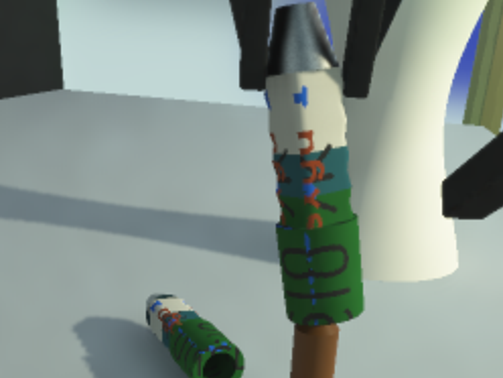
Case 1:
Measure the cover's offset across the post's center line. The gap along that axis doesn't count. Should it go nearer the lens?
No
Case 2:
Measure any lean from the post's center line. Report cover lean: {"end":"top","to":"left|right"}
{"end":"top","to":"left"}
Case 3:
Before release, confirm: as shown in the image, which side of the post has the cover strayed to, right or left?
Right
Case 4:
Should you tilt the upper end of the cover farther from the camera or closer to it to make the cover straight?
closer
